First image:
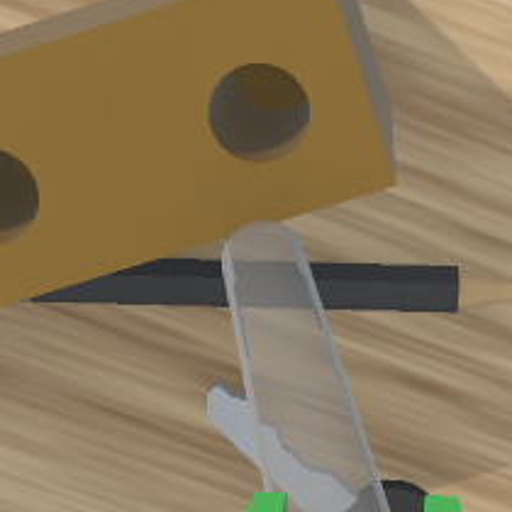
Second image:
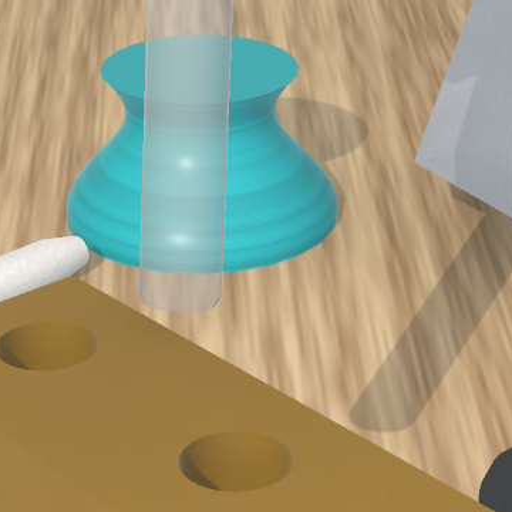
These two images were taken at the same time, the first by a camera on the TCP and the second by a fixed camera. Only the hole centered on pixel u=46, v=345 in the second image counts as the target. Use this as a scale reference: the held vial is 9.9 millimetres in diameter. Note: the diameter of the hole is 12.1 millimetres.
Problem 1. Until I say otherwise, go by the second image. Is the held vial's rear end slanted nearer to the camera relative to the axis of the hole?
No

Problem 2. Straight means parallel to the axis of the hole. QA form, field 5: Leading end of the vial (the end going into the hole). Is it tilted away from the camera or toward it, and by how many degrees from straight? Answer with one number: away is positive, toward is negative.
-11.6°

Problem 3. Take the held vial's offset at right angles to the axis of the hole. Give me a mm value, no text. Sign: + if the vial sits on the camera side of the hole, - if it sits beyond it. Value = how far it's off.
-5.8

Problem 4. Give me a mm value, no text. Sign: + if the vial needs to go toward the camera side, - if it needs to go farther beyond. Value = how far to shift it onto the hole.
5.8

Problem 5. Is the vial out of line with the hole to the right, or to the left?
right

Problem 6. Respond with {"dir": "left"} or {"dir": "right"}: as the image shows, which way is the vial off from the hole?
{"dir": "right"}

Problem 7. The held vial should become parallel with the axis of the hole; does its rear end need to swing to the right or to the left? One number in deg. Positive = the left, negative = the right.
3.6

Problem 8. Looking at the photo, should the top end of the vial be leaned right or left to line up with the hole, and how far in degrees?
Left, 3.6°
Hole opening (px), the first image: [259, 113]
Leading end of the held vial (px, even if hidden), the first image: [262, 255]
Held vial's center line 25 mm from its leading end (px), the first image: [286, 349]
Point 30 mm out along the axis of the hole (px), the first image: [237, 168]
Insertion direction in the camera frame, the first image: [-0.01, -0.19, 0.98]
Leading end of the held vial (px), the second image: [180, 302]
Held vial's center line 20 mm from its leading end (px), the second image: [185, 138]
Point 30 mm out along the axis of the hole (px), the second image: [33, 107]
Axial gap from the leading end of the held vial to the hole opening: 2.0 mm
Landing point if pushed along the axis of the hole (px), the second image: [180, 317]
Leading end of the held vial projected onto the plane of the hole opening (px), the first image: [263, 251]

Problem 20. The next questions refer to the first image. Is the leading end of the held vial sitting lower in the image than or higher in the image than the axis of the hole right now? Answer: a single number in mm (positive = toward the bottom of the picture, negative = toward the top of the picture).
17.0

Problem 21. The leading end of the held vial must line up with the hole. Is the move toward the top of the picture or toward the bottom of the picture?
Up
